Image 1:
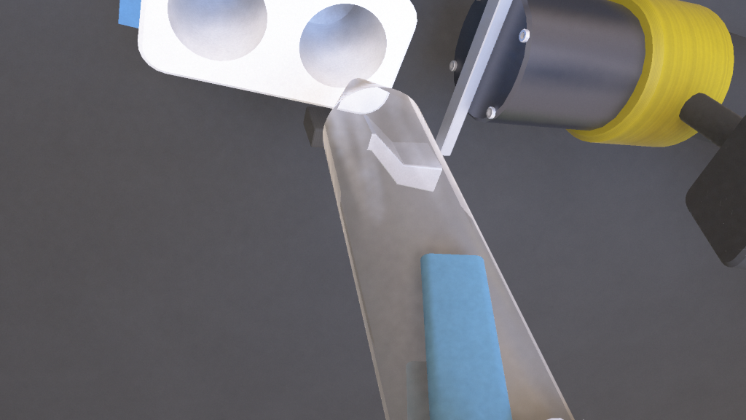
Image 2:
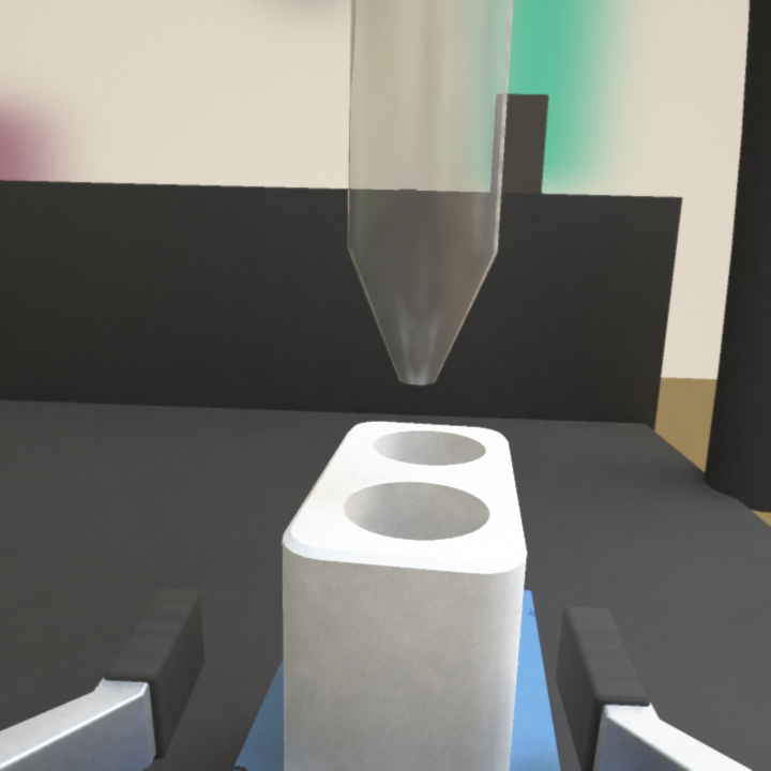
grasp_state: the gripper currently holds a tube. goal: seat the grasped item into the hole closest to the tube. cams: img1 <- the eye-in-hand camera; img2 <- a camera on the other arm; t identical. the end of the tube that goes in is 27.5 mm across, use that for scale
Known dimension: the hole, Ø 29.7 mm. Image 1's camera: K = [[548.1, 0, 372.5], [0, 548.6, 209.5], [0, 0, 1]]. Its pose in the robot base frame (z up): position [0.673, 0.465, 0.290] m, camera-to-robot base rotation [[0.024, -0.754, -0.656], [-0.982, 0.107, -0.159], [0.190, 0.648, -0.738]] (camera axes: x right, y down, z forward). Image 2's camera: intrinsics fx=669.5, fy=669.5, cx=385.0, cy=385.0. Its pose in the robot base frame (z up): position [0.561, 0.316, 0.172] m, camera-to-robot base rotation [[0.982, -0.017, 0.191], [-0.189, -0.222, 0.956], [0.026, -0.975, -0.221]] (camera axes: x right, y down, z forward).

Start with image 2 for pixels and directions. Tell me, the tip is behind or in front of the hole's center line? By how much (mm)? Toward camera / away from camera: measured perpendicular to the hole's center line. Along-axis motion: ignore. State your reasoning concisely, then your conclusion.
Image 2: tip at (417, 380), hole at (416, 508)
Image 1: tip at (357, 88), hole at (343, 47)
Let g be the gap along the axis, d the offset away from image 2's camera, and s the offset to the right in image 2
s ≈ -0.8 mm
In image 2 it looks 24.2 mm out along the axis: 0.92 g + 0.39 d = 24.2
In image 1 it looks 0.0 mm across the axis (right is positive): -0.85 d + 0.53 s = 0.0
Solving: g = 26.5 mm, d = -0.5 mm
Answer: In front, 0.5 mm
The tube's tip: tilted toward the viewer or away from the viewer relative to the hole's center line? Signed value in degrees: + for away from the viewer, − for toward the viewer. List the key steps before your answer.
If it were straight, the tube would be seen about 78° from end-on
It's seen about 77° from end-on
Its tail end leans 78 - 77 = 1° toward the viewer, so its tip points away from the viewer
Answer: +1
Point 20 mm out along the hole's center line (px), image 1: (353, 75)
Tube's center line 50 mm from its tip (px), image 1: (394, 192)
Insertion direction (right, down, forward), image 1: [-0.19, -0.65, 0.74]
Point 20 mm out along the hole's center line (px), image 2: (420, 412)
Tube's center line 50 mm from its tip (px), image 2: (427, 104)
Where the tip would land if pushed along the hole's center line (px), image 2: (412, 508)
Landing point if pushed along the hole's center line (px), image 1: (344, 50)
